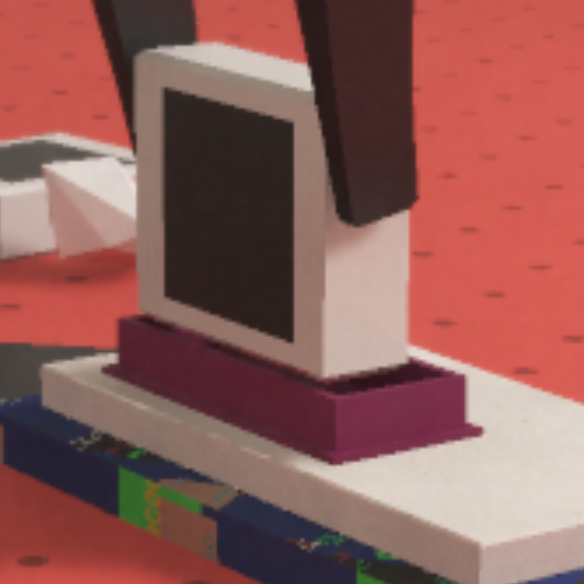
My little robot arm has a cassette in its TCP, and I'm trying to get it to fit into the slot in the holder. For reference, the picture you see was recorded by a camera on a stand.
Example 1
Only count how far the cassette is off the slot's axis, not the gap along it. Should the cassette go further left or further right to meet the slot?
right
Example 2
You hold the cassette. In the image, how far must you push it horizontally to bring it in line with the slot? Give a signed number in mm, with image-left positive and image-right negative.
-3.0 mm
